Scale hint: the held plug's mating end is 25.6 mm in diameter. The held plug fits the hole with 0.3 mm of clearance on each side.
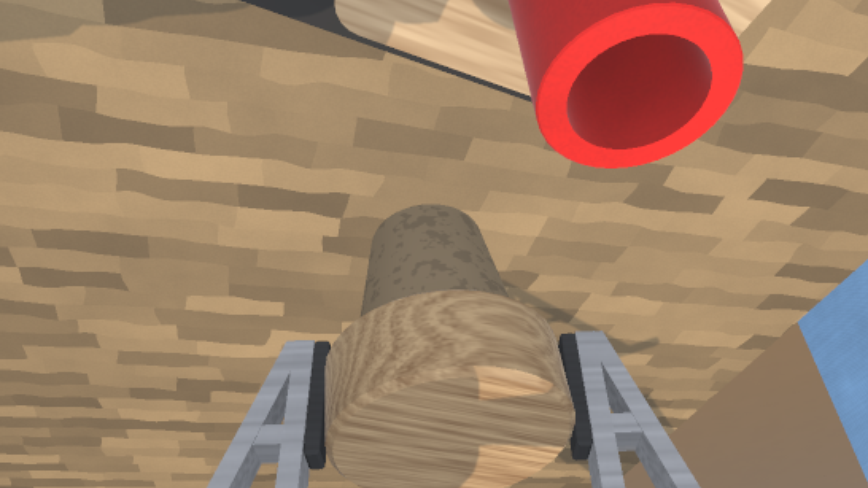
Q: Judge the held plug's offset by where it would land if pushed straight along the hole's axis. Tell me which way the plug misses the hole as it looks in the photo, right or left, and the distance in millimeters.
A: Left, 42.4 millimeters
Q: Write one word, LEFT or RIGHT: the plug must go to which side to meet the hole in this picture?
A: RIGHT
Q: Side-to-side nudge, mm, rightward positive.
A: 42.4 mm
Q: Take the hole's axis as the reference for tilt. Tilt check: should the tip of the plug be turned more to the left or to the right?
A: right
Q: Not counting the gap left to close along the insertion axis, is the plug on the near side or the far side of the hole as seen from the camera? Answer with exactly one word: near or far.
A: far
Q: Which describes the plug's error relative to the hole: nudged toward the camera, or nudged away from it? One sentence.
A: It's nudged away from the camera.
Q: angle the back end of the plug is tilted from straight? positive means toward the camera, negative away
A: +5°
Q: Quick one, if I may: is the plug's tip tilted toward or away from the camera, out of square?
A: Away
